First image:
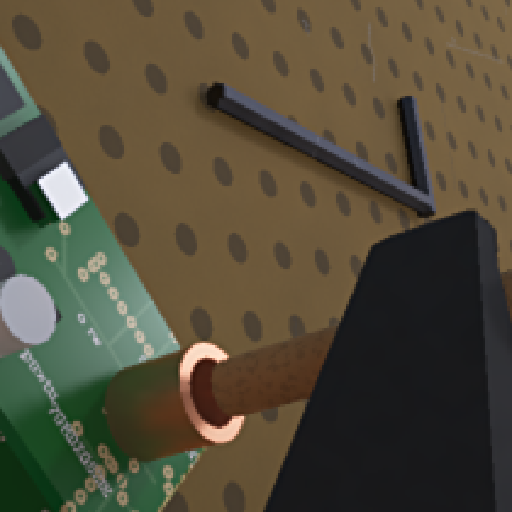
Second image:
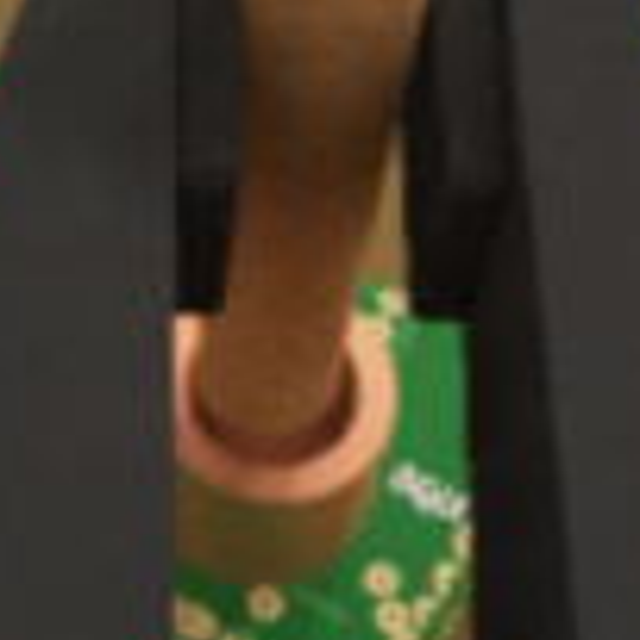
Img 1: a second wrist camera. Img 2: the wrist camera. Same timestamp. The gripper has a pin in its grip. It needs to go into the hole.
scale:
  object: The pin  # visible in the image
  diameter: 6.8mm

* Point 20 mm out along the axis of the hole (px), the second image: (307, 187)
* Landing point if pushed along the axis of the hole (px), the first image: (210, 394)
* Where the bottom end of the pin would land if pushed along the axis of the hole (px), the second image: (262, 396)
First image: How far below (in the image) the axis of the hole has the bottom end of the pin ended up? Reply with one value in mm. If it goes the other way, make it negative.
0
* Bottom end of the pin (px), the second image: (266, 369)
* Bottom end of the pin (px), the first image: (230, 388)
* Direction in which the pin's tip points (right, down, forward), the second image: [0.00, 0.54, 0.84]
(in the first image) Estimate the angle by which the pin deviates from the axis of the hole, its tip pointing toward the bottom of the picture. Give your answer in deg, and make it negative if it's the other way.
-0.1
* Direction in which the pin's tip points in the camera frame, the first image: [-0.84, 0.26, 0.47]
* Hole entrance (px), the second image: (273, 387)
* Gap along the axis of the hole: 3 mm
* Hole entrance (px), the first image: (213, 392)
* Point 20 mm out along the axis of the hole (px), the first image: (360, 349)
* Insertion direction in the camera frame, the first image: [-0.84, 0.27, 0.47]
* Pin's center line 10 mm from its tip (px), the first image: (303, 367)
